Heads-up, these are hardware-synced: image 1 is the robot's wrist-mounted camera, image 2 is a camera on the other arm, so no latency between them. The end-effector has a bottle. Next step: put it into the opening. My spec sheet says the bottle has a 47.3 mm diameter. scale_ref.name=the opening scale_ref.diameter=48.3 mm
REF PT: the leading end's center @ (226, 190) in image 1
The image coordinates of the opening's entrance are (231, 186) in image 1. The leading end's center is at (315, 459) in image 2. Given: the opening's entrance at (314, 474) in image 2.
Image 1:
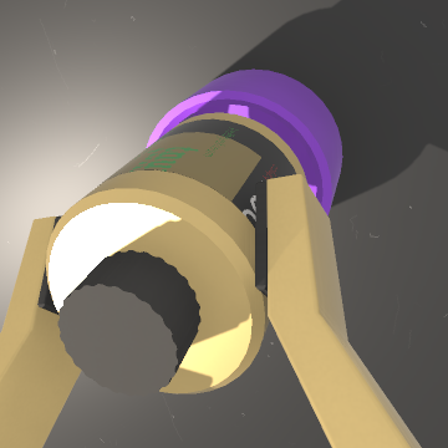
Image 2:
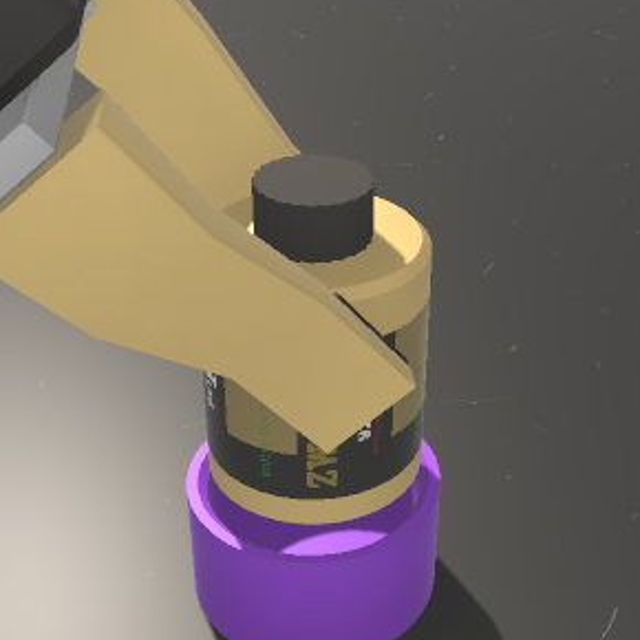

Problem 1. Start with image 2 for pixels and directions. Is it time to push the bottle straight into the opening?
Yes. It's lined up and straight, so push it straight in.
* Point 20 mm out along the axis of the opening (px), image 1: (210, 215)
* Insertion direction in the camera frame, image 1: [0.35, -0.36, 0.87]
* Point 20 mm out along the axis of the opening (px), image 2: (313, 403)
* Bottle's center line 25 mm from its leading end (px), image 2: (315, 368)
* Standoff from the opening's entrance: 4 mm
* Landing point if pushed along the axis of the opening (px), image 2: (316, 473)
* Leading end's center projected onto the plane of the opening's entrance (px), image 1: (230, 185)
